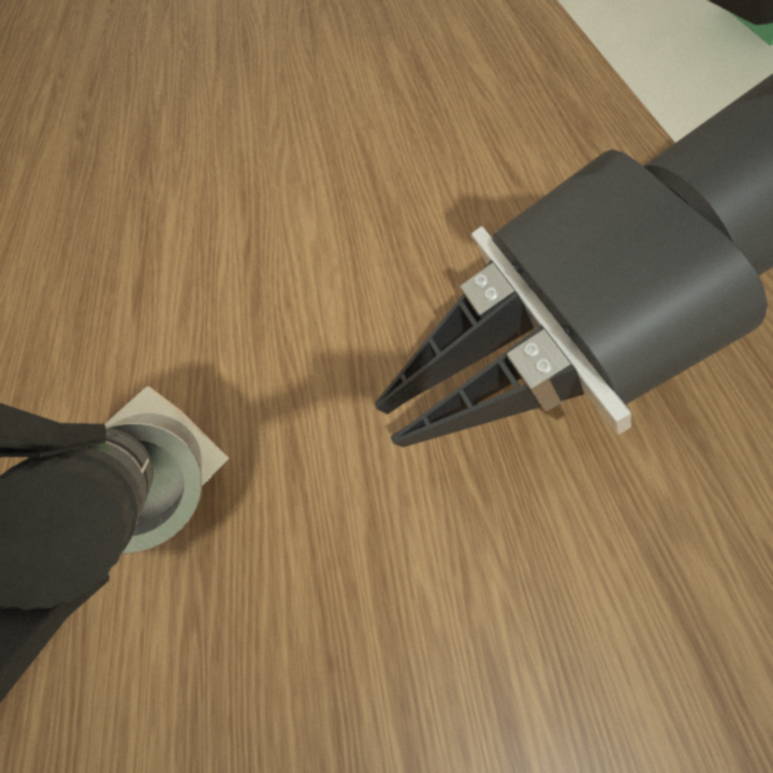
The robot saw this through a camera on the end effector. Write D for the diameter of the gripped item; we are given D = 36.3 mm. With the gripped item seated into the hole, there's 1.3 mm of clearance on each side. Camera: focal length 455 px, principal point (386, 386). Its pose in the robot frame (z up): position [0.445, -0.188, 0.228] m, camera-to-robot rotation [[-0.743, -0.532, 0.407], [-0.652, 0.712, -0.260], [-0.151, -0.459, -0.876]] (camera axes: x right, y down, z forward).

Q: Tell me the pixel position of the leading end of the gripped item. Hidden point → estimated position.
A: (99, 474)
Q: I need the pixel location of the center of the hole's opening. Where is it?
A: (131, 488)
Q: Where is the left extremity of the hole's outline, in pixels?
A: (74, 492)
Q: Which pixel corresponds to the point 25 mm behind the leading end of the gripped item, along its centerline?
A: (84, 492)
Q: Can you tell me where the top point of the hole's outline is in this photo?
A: (131, 440)
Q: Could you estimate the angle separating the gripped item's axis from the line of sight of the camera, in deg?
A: 15 degrees
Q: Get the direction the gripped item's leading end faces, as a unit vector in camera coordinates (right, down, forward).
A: [-0.38, -0.05, 0.92]
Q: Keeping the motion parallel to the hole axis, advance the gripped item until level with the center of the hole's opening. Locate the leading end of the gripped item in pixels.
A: (104, 470)
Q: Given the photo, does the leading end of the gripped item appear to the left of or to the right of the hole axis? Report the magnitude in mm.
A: left, 9 mm
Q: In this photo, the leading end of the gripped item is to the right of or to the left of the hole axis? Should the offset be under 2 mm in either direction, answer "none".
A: left
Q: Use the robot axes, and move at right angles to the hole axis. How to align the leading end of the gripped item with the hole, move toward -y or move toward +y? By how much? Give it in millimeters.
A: -y, 1 mm
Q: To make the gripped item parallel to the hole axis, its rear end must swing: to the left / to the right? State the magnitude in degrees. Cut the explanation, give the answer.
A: 0 degrees
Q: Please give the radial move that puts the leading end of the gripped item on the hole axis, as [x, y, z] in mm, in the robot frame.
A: [-9.1, -0.9, -8.1]
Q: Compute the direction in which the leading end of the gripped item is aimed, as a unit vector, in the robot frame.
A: [0.68, -0.02, -0.73]
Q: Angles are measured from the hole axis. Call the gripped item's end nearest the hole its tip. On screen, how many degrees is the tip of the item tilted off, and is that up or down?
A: 2°, up
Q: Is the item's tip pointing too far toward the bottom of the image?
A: No
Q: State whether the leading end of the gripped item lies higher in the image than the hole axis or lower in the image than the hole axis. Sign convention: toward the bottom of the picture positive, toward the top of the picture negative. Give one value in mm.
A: -8
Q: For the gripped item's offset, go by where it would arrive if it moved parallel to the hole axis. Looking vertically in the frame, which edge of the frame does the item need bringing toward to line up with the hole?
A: The bottom edge
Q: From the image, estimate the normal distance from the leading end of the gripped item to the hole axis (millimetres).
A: 12 mm
